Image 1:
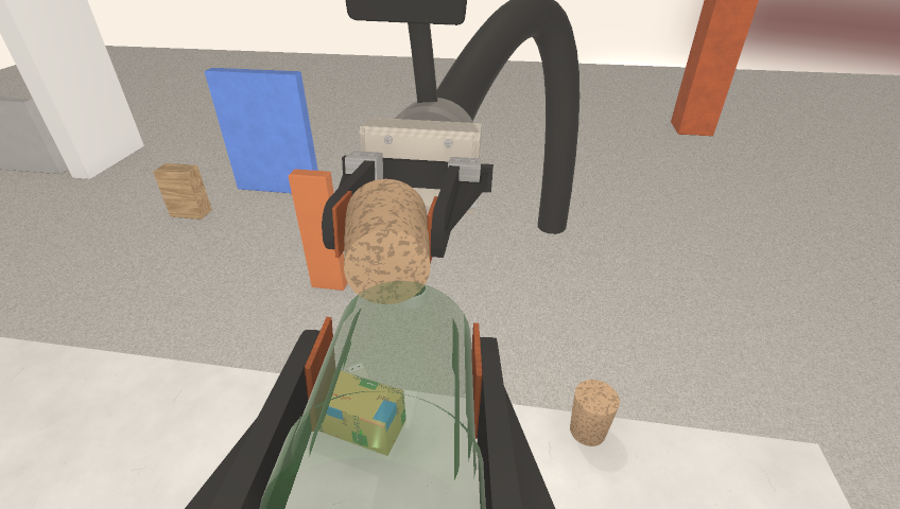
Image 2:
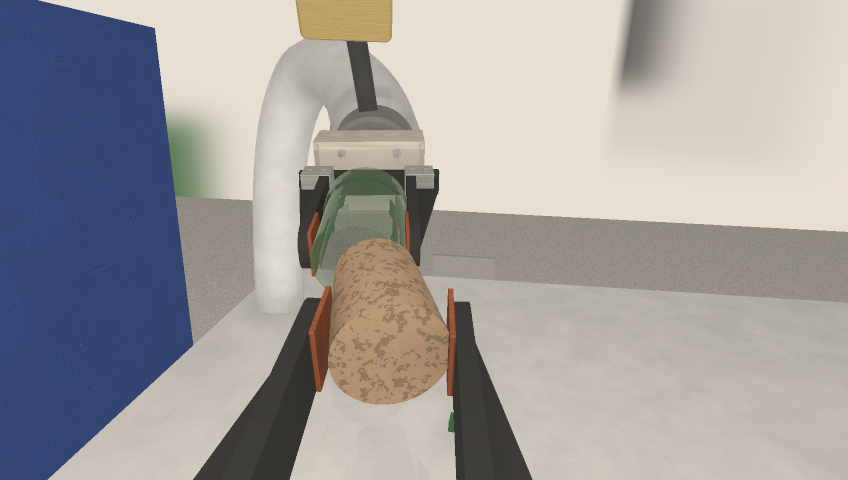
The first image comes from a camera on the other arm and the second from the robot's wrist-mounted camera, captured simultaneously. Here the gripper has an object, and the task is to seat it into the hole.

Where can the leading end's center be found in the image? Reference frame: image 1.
(387, 268)
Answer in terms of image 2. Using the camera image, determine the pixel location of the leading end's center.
(375, 275)
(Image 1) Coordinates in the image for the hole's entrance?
(404, 338)
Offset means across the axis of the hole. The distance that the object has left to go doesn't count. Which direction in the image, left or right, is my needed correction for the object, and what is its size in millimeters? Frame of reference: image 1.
Right, 10 mm
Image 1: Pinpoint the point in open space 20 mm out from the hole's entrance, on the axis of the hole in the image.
(410, 304)
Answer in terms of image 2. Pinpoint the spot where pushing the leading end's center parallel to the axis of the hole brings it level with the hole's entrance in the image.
(378, 241)
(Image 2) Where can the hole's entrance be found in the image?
(358, 261)
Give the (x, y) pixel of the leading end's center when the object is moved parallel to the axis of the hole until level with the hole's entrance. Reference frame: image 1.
(375, 310)
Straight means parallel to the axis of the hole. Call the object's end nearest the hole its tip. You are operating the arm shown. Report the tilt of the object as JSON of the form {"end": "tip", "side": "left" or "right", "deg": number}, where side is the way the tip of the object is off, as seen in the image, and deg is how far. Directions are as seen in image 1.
{"end": "tip", "side": "right", "deg": 8}
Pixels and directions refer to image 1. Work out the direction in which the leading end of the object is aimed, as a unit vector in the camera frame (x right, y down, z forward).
[0.11, 0.45, -0.88]
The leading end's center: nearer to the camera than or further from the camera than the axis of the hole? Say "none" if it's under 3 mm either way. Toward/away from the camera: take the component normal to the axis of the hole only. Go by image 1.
Nearer
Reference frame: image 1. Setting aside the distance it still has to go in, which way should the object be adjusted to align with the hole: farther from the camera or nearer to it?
Farther
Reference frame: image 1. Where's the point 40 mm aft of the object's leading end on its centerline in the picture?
(386, 222)
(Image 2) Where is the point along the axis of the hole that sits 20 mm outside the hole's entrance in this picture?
(355, 287)
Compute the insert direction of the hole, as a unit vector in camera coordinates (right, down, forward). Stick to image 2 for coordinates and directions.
[-0.05, -0.45, 0.89]
